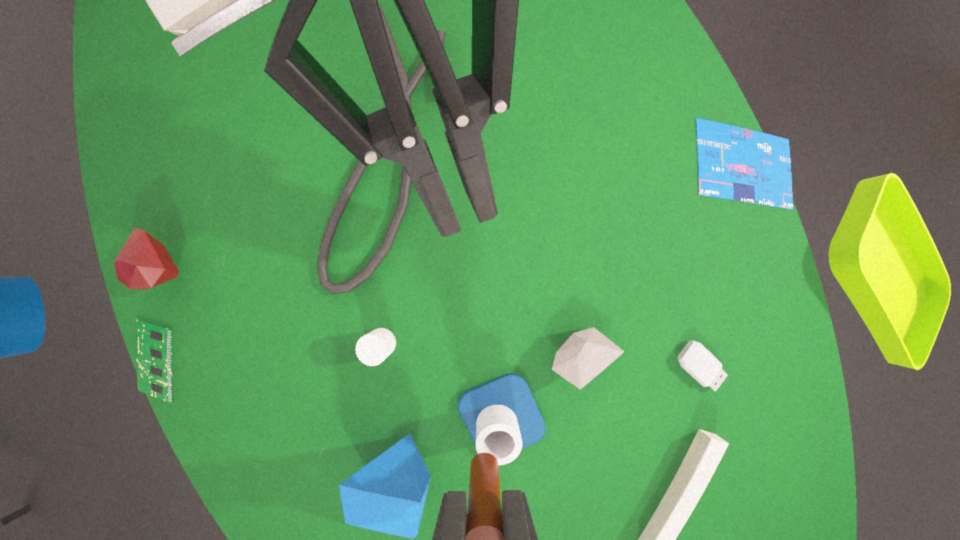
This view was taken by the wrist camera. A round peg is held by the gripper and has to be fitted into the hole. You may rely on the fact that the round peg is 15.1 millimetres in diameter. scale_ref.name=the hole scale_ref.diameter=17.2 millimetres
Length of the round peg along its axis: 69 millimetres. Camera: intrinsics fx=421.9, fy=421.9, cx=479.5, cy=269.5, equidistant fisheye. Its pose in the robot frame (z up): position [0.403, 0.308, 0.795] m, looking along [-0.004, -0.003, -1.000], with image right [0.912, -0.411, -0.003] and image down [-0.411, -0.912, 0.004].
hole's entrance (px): (498, 444)
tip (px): (484, 464)
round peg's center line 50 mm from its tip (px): (484, 514)
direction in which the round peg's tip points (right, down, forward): [0.01, -0.01, 1.00]
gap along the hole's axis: 1.7 mm
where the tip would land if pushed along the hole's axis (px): (484, 463)
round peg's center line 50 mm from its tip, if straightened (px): (485, 514)
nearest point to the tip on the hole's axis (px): (499, 446)
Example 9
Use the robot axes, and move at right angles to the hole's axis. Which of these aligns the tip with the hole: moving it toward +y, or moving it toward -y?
+y
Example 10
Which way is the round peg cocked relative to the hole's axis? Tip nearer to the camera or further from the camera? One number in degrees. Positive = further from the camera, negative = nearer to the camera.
0
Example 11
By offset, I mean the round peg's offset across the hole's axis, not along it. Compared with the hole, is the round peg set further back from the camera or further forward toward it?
Further back
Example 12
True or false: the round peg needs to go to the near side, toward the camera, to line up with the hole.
True
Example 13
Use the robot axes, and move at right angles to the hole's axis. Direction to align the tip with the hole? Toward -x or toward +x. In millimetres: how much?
+x, 11.7 mm
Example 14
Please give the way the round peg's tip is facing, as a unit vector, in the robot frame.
[0.01, 0.00, -1.00]
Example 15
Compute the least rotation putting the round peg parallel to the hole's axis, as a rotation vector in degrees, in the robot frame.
[0, 0, 0]
